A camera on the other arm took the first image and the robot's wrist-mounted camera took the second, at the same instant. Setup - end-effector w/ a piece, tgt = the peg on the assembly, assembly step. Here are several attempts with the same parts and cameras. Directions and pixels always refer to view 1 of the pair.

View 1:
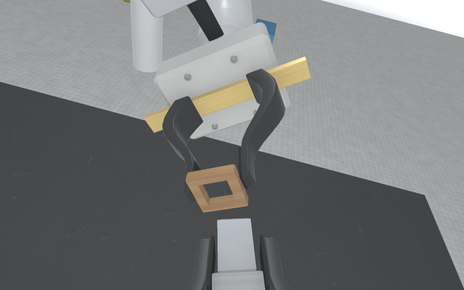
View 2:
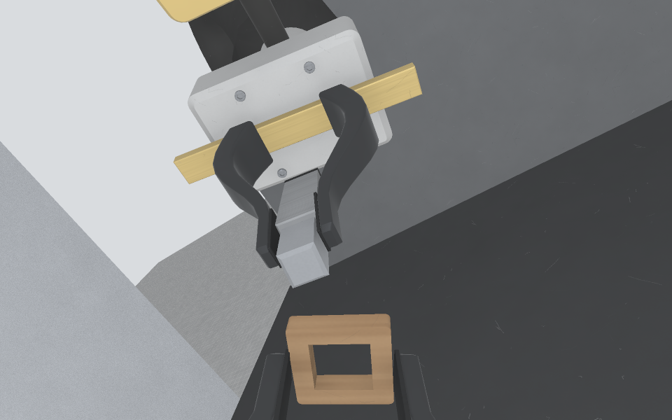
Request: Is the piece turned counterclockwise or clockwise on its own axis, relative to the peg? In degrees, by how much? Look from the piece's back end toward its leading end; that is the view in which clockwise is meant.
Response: 17° clockwise

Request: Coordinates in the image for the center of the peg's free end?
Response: x=233, y=226

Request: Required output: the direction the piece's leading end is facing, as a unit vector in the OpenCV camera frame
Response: [-0.08, 0.61, -0.79]

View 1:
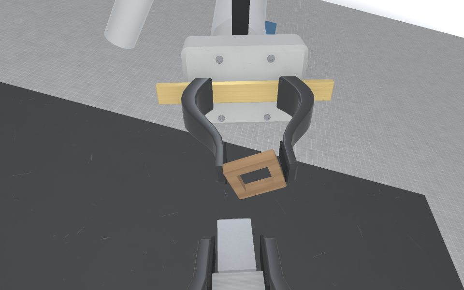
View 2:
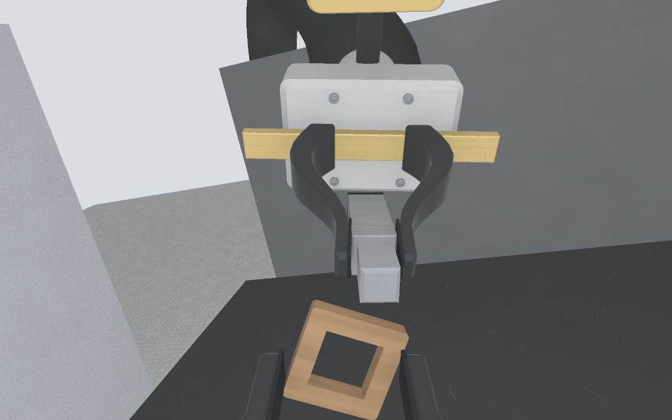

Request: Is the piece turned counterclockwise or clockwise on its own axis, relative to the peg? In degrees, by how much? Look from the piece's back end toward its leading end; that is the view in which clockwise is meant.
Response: 19° clockwise

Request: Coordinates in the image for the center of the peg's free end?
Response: x=233, y=226

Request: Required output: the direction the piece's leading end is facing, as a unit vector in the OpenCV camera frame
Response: [0.10, 0.73, -0.68]

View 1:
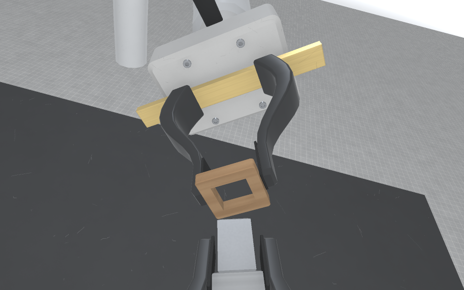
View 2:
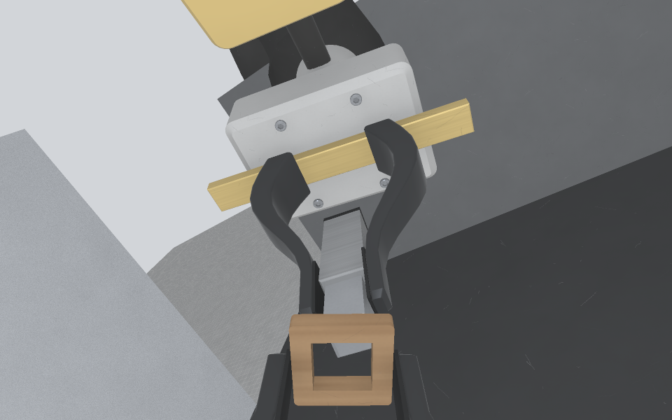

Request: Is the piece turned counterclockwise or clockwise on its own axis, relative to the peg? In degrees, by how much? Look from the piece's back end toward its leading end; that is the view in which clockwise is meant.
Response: 19° clockwise

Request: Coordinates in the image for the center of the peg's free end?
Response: x=233, y=226

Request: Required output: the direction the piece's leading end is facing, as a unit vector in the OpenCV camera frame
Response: [0.05, 0.63, -0.78]

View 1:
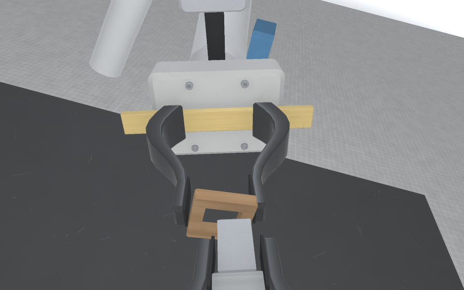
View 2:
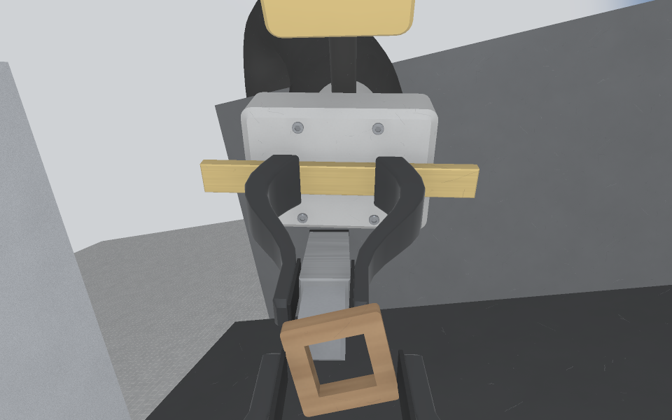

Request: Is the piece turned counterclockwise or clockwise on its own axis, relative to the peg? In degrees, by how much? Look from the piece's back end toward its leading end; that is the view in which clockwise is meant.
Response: 13° counterclockwise

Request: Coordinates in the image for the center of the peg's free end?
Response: x=233, y=226

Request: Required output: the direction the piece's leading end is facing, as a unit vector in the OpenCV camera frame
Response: [0.05, 0.63, -0.78]

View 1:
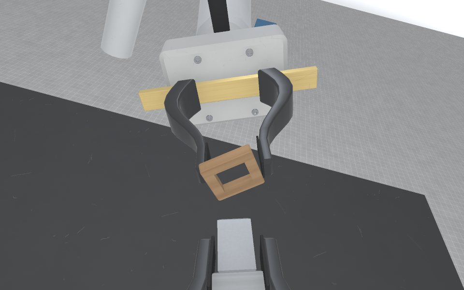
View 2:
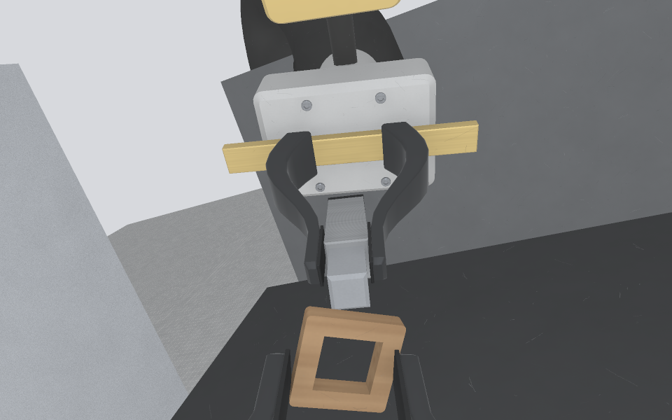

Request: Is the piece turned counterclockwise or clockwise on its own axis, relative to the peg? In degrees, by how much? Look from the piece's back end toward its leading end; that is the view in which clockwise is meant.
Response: 19° clockwise

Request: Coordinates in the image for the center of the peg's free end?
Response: x=233, y=226

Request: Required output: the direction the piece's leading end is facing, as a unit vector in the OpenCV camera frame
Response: [0.23, 0.66, -0.71]
